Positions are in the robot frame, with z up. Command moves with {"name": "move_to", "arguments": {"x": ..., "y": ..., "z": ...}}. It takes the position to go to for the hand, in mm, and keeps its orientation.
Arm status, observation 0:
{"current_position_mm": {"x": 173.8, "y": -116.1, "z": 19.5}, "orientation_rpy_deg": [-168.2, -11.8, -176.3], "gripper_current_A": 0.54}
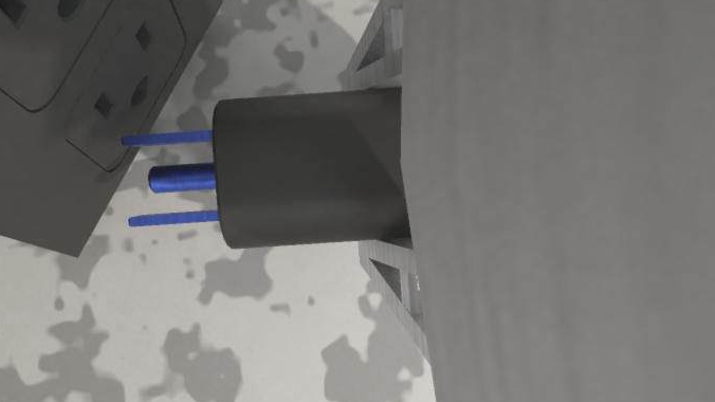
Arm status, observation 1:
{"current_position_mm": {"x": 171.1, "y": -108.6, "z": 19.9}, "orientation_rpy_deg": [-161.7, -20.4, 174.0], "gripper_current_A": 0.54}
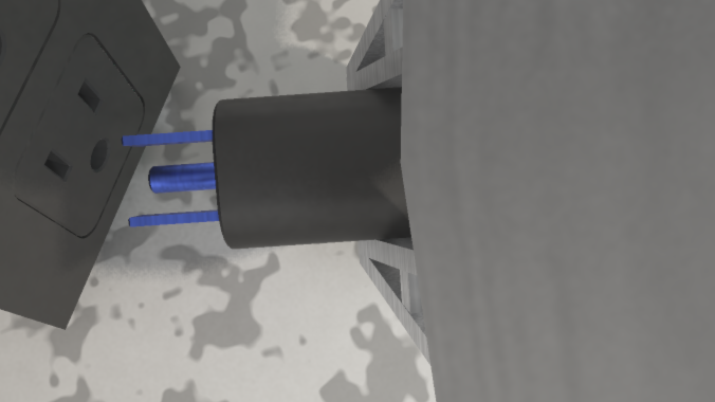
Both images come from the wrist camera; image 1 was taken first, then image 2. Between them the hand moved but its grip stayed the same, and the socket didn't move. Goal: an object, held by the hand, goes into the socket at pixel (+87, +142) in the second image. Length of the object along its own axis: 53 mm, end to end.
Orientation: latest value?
[-161.7, -20.4, 174.0]
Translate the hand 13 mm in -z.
{"name": "move_to", "arguments": {"x": 171.1, "y": -108.6, "z": 6.9}}
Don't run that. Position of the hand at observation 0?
{"x": 173.8, "y": -116.1, "z": 19.5}
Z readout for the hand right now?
19.9
